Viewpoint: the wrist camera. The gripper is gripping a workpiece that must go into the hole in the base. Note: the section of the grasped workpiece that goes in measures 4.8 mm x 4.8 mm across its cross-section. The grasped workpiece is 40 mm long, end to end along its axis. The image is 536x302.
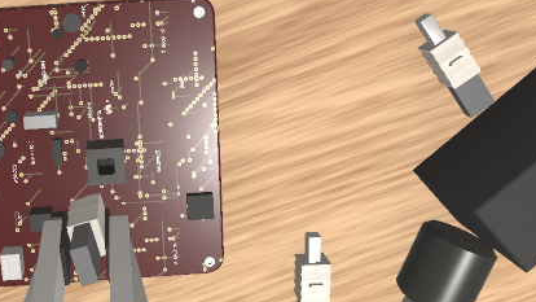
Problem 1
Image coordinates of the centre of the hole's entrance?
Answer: (106, 166)
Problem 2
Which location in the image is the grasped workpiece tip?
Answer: (92, 202)
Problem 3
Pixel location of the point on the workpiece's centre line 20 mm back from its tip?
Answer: (88, 230)
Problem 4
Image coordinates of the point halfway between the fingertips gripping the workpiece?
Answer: (88, 226)
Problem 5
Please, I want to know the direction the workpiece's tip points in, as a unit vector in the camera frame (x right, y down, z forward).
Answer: [-0.01, -0.20, 0.98]
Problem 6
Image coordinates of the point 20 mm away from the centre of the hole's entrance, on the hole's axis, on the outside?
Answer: (104, 188)
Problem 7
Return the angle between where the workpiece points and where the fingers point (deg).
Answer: 17
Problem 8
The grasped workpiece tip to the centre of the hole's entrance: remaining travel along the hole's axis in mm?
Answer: 20 mm
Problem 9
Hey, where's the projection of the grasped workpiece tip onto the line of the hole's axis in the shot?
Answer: (104, 188)
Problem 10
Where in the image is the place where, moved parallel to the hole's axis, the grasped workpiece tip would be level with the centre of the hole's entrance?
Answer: (95, 179)
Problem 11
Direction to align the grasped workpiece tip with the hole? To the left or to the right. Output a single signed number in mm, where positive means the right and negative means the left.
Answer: 3
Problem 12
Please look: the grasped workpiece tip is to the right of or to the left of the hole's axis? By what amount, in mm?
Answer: 3 mm left
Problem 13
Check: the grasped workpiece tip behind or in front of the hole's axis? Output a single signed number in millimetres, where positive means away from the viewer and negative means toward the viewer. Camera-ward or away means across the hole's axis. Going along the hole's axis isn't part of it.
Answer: 5
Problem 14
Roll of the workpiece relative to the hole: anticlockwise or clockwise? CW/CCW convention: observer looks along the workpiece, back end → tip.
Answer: Anticlockwise
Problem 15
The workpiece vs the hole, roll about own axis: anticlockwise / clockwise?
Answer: Anticlockwise
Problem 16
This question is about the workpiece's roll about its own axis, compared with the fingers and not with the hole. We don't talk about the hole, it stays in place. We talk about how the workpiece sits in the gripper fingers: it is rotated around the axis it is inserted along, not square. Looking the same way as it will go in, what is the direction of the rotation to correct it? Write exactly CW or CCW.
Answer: CW
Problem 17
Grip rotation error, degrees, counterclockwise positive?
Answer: +12°
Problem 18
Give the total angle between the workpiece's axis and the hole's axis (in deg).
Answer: 0
